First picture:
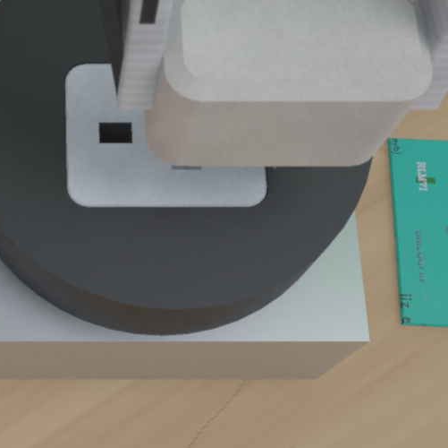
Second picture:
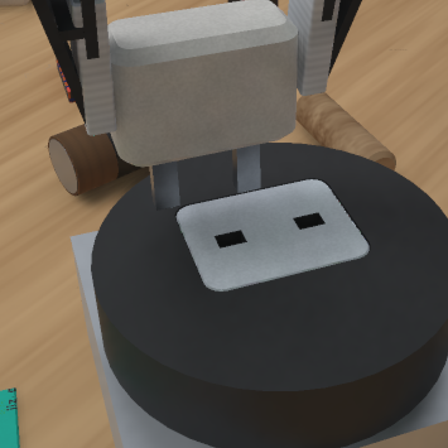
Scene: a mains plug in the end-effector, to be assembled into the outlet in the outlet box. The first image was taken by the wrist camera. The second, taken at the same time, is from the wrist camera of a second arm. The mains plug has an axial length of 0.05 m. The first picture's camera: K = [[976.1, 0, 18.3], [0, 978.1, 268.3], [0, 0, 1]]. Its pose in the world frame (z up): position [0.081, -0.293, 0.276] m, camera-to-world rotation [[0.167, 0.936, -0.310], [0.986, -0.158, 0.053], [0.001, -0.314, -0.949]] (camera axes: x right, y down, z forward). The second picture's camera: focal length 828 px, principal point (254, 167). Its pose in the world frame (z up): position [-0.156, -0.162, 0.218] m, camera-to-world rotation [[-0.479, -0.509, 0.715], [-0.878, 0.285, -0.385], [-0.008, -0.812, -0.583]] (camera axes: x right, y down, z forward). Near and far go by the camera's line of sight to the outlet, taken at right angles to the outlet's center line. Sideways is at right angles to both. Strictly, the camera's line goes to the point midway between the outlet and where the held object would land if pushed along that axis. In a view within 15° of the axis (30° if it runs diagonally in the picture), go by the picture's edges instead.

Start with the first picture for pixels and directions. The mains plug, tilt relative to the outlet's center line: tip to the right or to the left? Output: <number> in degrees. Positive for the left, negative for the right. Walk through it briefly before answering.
Tip at (236, 162)
50 mm back along its center line: (300, 36)
If it were straight, that would be at (300, 36)
The difference has a component of 0.0 px to the left
At about 6.11 px/mm, that's 0.0 / 6.11 = 0.0 mm
Its back end leans asin(0.0 / 50) = 0° that way
Answer: 0
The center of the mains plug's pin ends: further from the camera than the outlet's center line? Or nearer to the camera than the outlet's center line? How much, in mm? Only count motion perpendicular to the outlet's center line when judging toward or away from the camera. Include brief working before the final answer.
The first picture: tip at (236, 162), outlet at (164, 132)
The second picture: tip at (207, 196), outlet at (270, 229)
Let g be the gap along the axis, d the offset away from the first picture's camera, and s the offset to the right in the first picture
s ≈ 16.9 mm
In the first picture it looks -1.6 mm out along the axis: 0.46 g + 0.88 d - 0.07 s = -1.6
In the second picture it looks 8.8 mm out along the axis: 0.77 g - 0.64 d + 0.04 s = 8.8
Solving: g = 7.1 mm, d = -4.2 mm
Answer: 4.2 mm nearer
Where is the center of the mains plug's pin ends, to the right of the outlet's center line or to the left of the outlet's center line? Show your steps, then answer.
Tip at (236, 162), outlet at (164, 132)
Gap along the axis ≈ 7.2 mm
Pushed straight in, it lands at (229, 175)
Its miss has a component of 76.4 px to the right
Scale that way ≈ 4.51 px/mm
Offset = 76.4 / 4.51 = 16.9 mm
Answer: right
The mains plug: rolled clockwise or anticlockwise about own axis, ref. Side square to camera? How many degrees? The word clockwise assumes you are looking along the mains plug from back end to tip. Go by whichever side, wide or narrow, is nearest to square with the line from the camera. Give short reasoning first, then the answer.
Across its tip, its midline runs from (170, 162) to (302, 162)
Square to the camera, that would run from (176, 134) to (297, 191)
So it's rolled about 28° anticlockwise
Answer: 28° anticlockwise
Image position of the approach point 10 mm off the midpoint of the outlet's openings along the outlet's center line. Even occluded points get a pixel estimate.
(171, 112)
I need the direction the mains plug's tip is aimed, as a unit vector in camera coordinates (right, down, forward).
[0.00, 0.31, 0.95]
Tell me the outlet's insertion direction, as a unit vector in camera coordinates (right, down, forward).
[0.00, 0.31, 0.95]
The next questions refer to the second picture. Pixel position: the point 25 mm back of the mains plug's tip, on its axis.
(203, 115)
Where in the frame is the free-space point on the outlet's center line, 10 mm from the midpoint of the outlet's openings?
(270, 199)
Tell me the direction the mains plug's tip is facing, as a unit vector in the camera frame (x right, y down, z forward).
[0.01, 0.81, 0.58]
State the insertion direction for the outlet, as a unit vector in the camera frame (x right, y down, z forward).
[0.01, 0.81, 0.58]
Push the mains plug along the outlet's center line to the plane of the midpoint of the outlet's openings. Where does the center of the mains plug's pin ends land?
(208, 217)
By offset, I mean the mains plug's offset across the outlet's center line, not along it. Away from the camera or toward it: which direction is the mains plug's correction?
Toward the camera.
